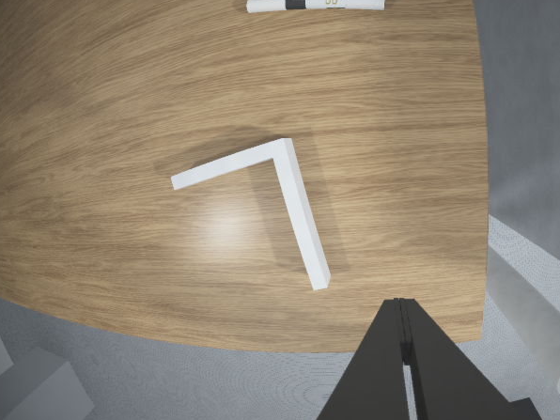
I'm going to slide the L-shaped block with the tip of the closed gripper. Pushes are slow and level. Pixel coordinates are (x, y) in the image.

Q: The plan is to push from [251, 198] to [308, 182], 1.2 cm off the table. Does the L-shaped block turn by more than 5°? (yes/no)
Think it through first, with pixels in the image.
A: In the image, it goes mostly right.
The center of mass is at [265, 192].
The push's line passes through the center of mass.
Pushing right, through the center of mass, slides it with almost no turn.
Answer: no
